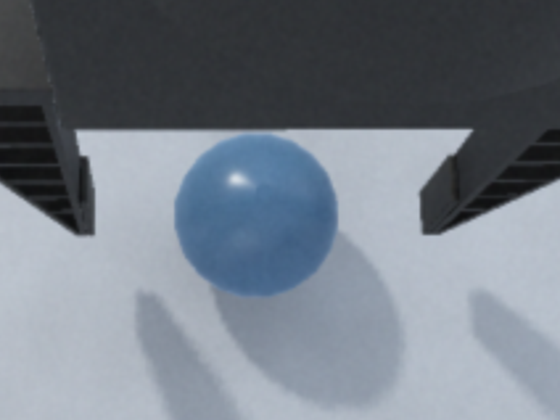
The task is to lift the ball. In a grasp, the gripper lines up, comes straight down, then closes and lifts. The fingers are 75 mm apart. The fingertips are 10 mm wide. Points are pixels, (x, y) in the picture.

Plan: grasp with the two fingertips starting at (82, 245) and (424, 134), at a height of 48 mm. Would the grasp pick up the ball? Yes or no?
No
